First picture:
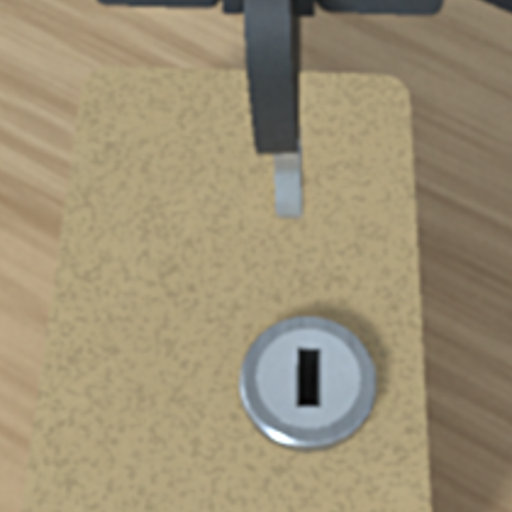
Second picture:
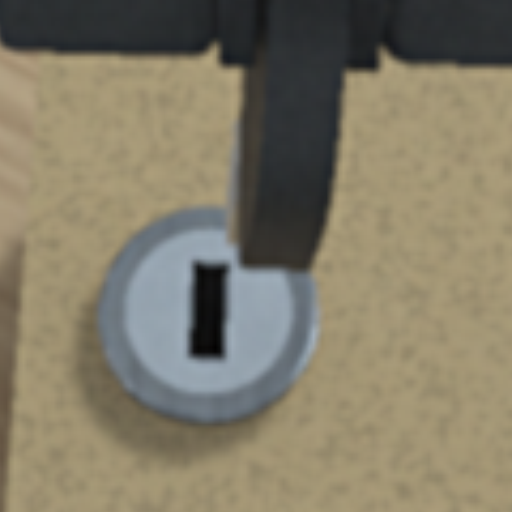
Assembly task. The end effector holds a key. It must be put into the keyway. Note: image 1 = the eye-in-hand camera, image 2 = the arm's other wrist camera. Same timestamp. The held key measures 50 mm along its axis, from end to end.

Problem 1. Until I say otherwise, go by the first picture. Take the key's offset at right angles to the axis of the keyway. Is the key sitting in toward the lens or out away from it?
out
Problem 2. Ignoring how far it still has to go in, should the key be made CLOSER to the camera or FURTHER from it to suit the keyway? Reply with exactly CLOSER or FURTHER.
CLOSER
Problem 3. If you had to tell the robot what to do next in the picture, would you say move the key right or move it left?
I'd say move it right.
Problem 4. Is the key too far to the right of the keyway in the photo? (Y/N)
N
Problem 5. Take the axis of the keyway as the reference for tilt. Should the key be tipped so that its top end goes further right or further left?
right
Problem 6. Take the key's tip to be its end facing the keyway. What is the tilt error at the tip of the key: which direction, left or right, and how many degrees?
Right, 4.1°
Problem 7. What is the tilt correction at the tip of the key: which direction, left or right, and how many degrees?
Left, 4.1°
